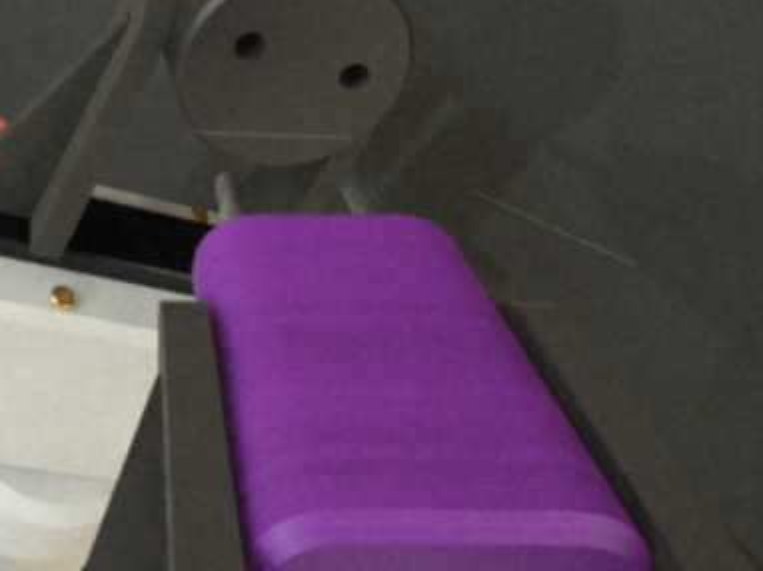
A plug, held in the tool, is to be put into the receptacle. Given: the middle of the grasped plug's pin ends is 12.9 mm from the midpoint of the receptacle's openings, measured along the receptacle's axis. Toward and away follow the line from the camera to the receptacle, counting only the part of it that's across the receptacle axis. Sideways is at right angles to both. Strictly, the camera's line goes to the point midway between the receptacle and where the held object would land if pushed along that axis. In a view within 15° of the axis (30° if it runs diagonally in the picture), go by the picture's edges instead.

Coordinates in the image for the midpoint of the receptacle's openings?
[303, 61]
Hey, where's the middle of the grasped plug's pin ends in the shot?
[291, 182]
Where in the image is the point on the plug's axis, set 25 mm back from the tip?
[333, 296]
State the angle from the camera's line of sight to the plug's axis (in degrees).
34°
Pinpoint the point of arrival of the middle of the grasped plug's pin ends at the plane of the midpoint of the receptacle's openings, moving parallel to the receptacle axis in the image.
[267, 132]
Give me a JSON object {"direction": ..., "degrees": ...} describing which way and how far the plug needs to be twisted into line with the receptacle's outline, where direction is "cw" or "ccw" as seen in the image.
{"direction": "cw", "degrees": 20}
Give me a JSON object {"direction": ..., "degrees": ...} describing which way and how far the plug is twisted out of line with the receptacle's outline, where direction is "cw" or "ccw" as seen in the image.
{"direction": "ccw", "degrees": 20}
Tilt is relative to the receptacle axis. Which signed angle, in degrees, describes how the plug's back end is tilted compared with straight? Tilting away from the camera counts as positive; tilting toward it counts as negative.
-9°
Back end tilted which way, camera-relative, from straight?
Toward the camera.
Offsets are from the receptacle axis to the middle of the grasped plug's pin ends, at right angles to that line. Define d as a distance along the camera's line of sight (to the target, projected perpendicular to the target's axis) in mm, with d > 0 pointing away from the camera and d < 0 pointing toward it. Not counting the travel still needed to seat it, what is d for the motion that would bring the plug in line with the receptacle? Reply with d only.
-9.5
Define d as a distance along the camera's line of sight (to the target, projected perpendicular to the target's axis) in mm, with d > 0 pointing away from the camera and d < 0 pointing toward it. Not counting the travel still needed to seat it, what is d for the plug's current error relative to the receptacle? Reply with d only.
9.5
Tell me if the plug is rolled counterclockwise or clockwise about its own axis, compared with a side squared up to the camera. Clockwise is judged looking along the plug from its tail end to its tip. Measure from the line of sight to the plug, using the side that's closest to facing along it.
Clockwise
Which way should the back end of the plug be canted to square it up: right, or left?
It should be canted right.
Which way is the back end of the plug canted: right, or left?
It's canted left.
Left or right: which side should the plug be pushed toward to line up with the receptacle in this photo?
right
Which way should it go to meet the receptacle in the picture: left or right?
Right
